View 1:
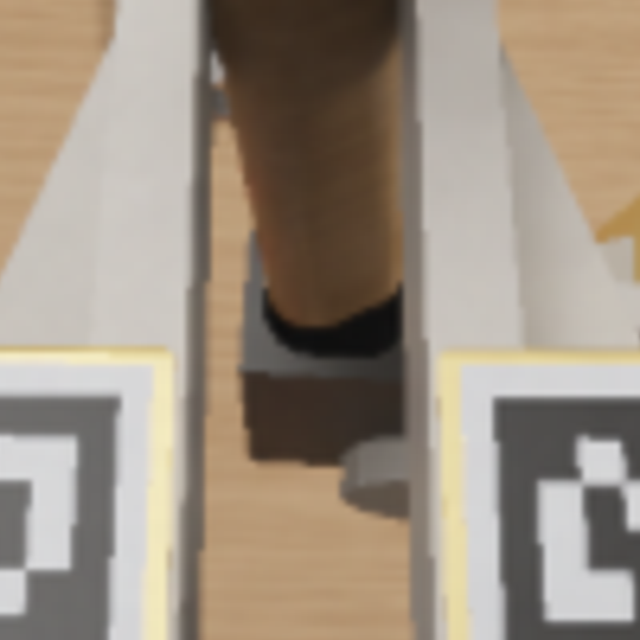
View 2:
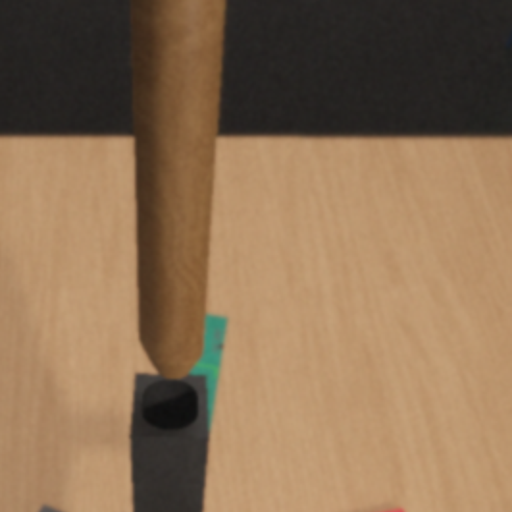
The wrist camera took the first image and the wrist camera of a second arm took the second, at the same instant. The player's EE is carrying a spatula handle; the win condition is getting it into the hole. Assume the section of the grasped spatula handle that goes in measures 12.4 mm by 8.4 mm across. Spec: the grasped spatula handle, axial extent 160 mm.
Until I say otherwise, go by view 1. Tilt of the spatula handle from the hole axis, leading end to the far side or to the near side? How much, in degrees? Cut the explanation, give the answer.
0°

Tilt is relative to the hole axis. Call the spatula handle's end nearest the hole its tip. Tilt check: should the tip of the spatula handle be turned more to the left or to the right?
left

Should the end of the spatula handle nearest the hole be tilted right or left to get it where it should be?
left

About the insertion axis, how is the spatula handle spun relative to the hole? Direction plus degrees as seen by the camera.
CCW 28°

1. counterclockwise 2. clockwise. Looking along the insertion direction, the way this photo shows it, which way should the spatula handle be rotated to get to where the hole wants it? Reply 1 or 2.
2

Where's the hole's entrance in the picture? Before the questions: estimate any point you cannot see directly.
(336, 305)

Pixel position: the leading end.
(337, 283)

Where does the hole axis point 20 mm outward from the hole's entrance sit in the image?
(339, 237)

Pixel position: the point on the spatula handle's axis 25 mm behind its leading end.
(326, 187)

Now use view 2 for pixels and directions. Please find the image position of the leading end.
(169, 366)

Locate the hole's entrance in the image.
(170, 403)

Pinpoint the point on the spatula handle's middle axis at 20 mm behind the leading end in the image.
(172, 241)

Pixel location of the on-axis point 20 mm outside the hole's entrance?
(172, 294)

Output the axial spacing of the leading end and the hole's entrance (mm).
7.5 mm

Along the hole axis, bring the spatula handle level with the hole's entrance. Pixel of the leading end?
(169, 403)

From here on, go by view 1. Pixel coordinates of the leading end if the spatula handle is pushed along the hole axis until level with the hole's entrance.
(336, 307)
